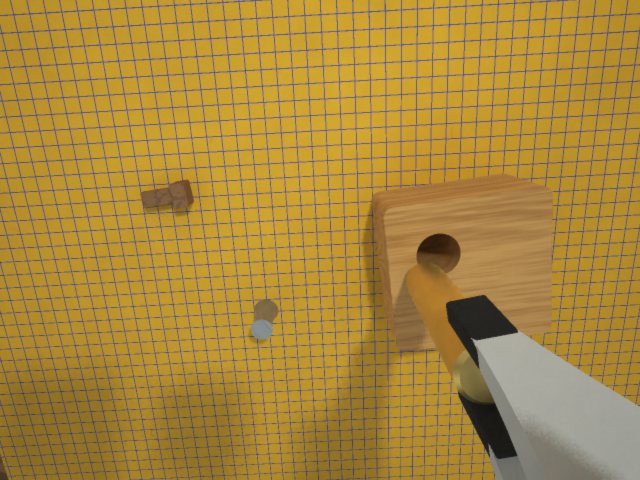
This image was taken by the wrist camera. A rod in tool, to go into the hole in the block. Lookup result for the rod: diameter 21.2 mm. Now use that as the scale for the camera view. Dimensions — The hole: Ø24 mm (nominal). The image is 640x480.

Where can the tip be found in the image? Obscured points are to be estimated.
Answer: [425, 280]
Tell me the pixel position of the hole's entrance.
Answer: [438, 254]
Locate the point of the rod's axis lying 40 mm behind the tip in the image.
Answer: [441, 305]
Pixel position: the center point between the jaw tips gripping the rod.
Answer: [471, 348]
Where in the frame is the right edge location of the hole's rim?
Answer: [460, 254]
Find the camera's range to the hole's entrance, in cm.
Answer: 24.4 cm
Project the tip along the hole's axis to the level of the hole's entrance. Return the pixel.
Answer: [423, 278]
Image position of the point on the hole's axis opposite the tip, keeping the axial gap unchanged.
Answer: [440, 256]
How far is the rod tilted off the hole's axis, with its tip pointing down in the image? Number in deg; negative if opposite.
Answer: 5.8
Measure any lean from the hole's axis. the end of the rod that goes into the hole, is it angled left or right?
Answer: right
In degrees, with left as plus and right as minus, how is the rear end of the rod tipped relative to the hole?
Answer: +3.9°
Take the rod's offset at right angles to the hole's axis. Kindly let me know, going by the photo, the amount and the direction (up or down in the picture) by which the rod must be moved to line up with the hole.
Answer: Up, 14 mm
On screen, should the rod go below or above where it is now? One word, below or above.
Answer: above
